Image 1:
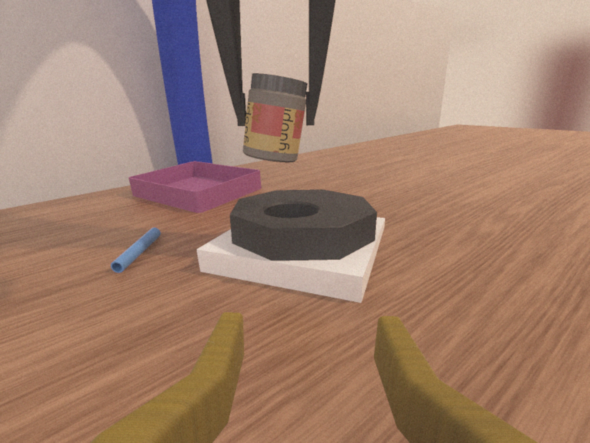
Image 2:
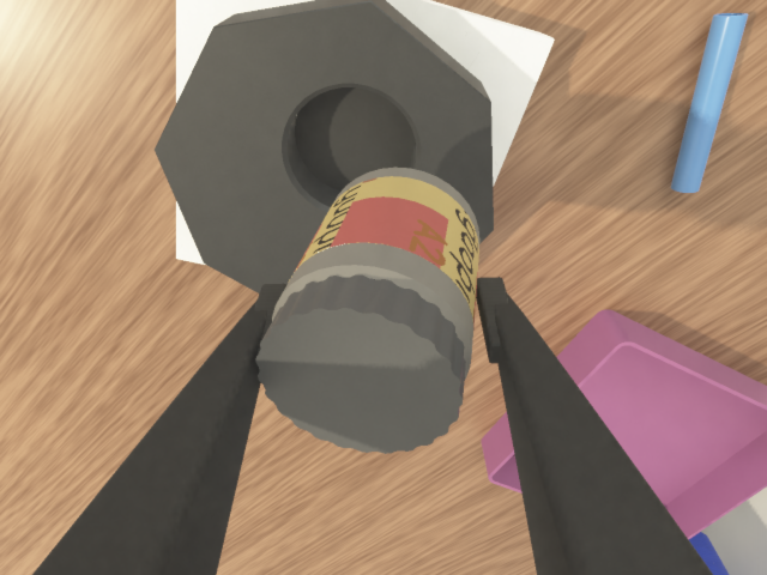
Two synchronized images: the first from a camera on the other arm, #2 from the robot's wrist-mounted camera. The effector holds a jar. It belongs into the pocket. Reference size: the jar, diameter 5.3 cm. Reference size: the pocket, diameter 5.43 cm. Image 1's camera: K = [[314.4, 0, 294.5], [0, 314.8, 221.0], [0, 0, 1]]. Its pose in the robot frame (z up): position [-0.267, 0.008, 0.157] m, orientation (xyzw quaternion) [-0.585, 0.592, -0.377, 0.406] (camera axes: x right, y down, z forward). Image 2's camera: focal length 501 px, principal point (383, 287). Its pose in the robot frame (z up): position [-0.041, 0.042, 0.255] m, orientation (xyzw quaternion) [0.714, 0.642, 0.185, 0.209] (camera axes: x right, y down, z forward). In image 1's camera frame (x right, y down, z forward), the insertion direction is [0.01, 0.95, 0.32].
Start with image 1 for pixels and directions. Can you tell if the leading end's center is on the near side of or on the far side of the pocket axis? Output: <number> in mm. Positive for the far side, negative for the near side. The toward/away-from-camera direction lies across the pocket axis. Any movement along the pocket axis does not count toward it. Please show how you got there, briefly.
Image 1: leading end at (269, 157), pocket at (291, 208)
Image 2: leading end at (402, 236), pocket at (351, 156)
Let g be the gap along the axis, d the offset away from image 1's camera, and s the offset to the right in image 1
s ≈ -19.3 mm
In image 1 it looks 50.4 mm out along the axis: 0.96 g + 0.28 d + 0.01 s = 50.4
In image 2 it looks 22.8 mm out along the axis: 0.38 g + 0.85 d + 0.35 s = 22.8
Solving: g = 48.9 mm, d = 12.9 mm
Final answer: 12.9
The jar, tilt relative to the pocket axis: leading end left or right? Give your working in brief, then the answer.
Leading end at (269, 157)
50 mm back along its center line: (276, 102)
If it were straight, that would be at (268, 102)
The difference has a component of 8.9 px right
At about 1.09 px/mm, that's 8.9 / 1.09 = 8.2 mm
Its rear end leans asin(8.2 / 50) = 9° that way, so its leading end points left
Final answer: left
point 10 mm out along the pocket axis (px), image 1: (290, 199)
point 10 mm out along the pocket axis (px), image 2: (349, 165)
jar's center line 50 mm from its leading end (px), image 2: (373, 332)
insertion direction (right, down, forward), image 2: [0.02, -0.60, 0.80]
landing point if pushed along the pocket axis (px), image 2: (401, 177)
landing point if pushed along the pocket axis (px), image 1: (271, 205)
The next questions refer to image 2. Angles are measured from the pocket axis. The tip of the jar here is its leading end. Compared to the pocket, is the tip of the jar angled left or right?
Right.
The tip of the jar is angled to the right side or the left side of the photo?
It is angled to the right side.
